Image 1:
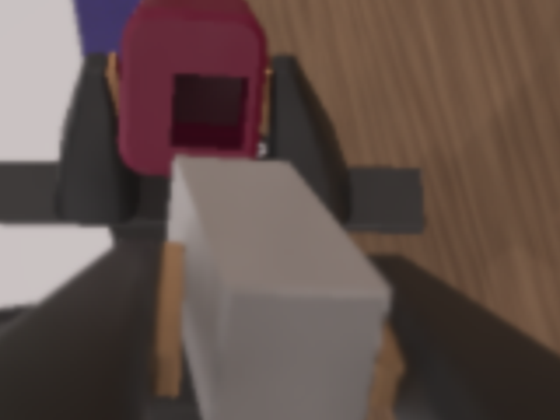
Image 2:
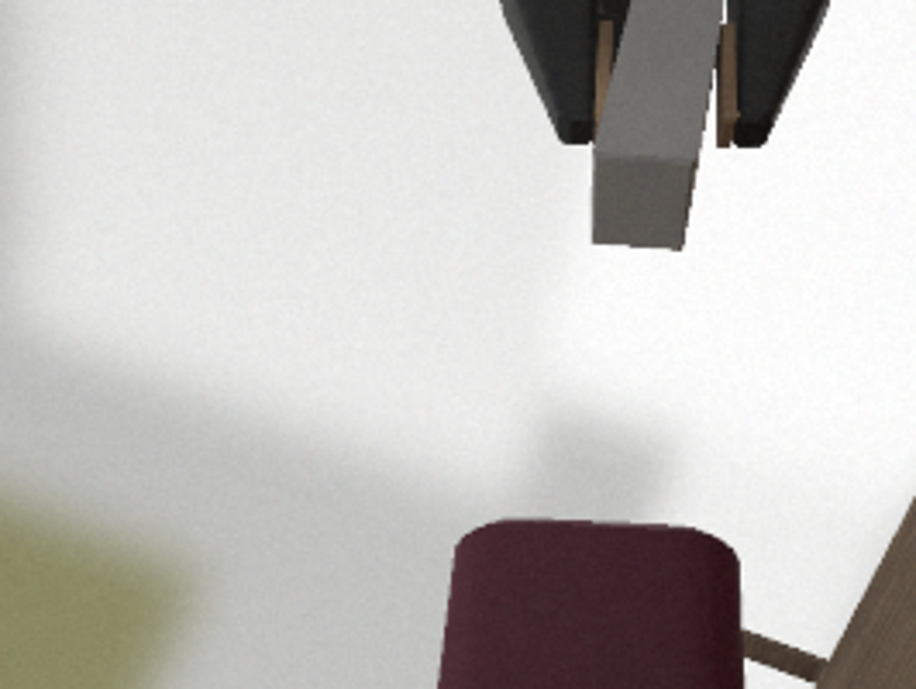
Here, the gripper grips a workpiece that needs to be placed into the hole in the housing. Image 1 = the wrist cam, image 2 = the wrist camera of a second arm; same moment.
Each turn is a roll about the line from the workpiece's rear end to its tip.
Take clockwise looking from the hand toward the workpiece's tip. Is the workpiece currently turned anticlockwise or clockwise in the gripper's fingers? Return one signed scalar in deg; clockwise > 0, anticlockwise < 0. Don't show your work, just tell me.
2
